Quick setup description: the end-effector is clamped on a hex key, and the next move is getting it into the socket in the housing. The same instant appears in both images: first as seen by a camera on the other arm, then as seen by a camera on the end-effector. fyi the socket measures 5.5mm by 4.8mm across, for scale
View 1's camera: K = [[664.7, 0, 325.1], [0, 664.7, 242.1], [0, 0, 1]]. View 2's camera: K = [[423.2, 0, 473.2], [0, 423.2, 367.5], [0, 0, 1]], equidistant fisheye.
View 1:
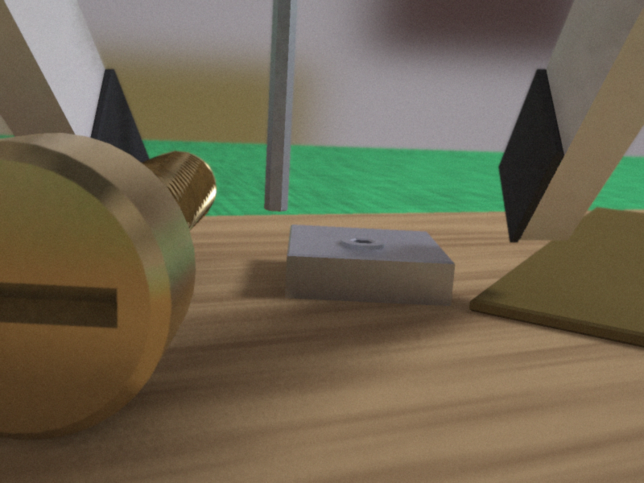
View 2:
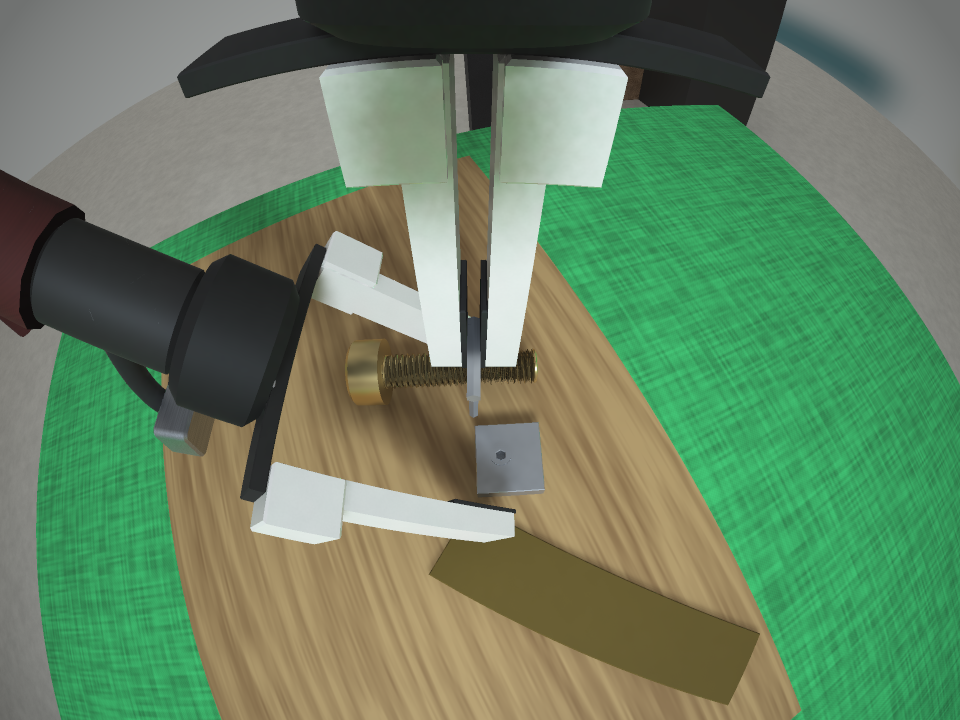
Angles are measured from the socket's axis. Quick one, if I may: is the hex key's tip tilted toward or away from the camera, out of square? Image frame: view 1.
Toward
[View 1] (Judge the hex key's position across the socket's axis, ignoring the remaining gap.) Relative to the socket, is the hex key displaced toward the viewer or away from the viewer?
Toward the viewer
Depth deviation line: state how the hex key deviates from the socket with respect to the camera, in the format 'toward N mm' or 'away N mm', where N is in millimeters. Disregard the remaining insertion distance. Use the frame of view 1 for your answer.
toward 14 mm
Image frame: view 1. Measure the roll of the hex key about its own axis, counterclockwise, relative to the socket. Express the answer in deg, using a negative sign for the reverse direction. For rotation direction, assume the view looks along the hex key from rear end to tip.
-2
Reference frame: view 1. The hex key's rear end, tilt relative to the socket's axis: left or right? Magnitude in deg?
0°
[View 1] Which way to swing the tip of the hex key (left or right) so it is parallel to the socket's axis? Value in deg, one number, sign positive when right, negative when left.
0
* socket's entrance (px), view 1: (362, 240)
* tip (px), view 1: (275, 210)
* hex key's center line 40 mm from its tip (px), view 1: (284, 22)
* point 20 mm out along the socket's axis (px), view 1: (368, 158)
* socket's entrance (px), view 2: (500, 455)
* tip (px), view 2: (473, 413)
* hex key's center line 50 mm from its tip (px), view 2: (473, 367)
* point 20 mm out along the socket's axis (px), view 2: (501, 443)
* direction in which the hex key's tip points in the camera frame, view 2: [0.00, 0.48, 0.88]
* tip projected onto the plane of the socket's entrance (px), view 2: (474, 419)
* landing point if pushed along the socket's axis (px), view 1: (274, 248)
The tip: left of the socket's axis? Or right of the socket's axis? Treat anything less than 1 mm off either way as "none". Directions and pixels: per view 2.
left
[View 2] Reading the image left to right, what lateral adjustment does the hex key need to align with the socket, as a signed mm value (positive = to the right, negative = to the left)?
+13 mm
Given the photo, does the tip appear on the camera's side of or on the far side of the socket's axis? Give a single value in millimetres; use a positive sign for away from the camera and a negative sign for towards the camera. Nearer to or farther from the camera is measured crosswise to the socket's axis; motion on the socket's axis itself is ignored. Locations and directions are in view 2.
21
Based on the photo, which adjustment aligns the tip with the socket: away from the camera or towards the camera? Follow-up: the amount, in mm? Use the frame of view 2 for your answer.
towards, 21 mm
